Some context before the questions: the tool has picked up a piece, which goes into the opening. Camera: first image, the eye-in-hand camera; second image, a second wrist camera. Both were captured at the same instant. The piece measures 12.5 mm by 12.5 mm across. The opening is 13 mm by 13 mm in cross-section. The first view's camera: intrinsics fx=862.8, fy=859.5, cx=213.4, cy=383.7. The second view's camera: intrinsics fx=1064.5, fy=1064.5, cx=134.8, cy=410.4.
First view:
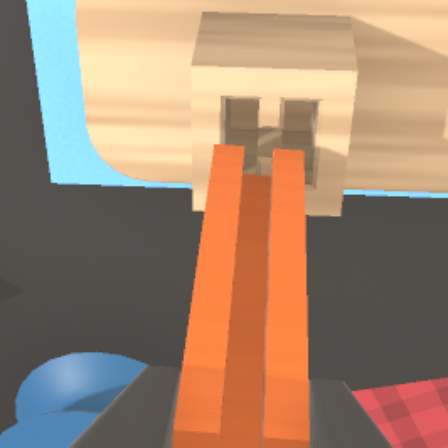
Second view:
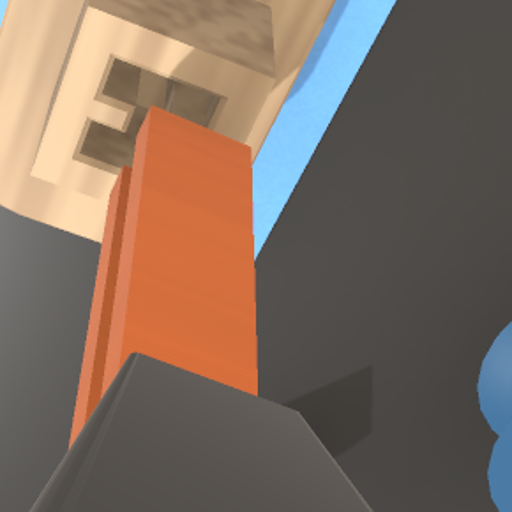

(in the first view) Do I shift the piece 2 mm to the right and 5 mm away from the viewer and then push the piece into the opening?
No. That move goes the wrong way. Twist the piece 2.5° anticlockwise, as seen from its back end. Move the piece 2 mm to the right and 5 mm toward the viewer. Then slide it straight in.

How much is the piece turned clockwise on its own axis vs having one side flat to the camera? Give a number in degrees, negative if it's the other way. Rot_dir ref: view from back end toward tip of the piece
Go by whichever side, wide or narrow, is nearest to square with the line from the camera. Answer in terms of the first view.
1.4
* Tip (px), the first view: [255, 187]
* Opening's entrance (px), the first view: [269, 145]
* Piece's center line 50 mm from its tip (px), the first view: [239, 434]
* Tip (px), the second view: [179, 170]
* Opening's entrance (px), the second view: [147, 129]
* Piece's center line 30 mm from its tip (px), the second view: [167, 328]
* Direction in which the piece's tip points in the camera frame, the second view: [0.07, -0.67, 0.74]
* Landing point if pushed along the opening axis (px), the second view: [180, 155]
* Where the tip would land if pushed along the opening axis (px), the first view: [256, 175]

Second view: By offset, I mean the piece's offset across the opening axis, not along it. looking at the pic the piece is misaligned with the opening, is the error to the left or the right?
to the right

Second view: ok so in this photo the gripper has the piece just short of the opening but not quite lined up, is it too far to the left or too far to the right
too far to the right
